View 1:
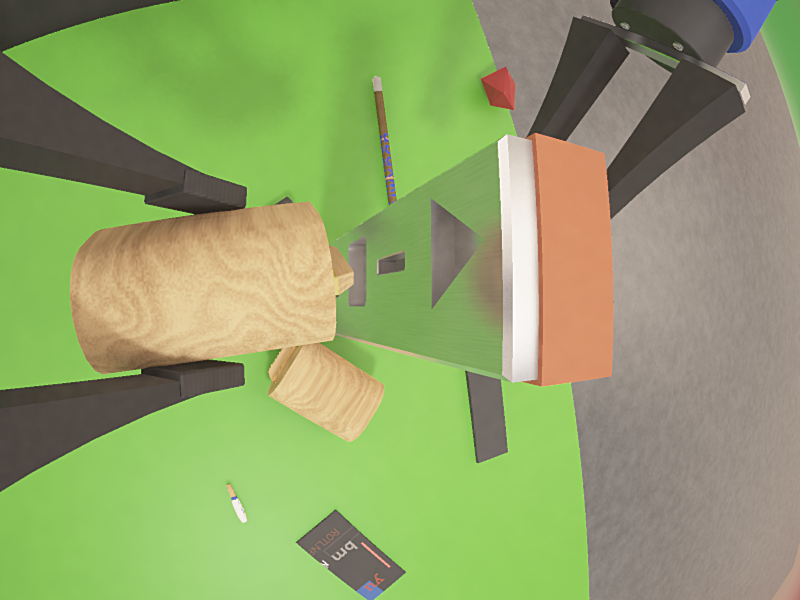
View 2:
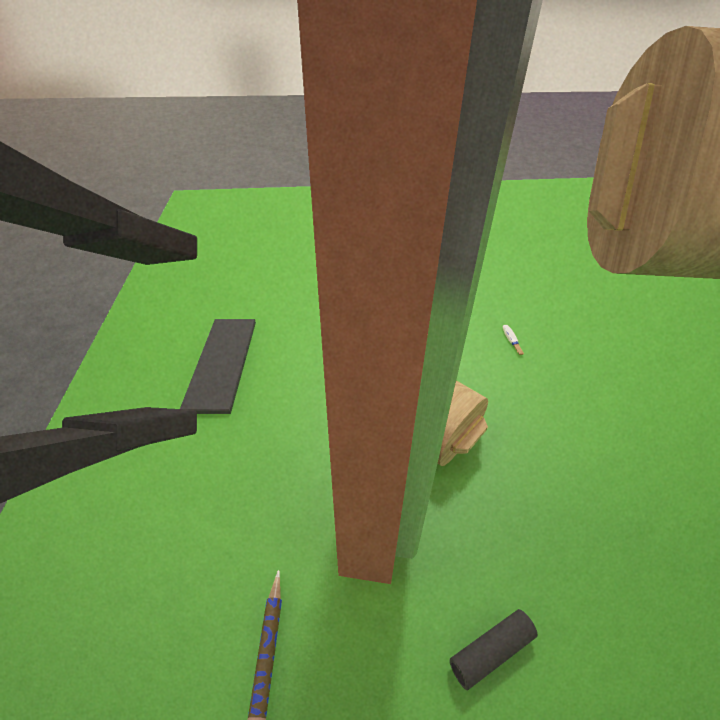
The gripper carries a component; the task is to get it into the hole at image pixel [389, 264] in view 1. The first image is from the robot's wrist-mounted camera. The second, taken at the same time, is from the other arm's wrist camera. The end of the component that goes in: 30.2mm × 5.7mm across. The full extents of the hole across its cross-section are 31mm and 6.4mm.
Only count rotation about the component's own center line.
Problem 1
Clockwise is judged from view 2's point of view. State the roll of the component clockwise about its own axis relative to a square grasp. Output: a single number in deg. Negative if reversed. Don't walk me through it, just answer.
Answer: -26
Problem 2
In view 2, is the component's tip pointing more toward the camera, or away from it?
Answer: toward
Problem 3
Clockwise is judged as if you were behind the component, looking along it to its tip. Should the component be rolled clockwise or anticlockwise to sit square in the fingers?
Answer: anticlockwise
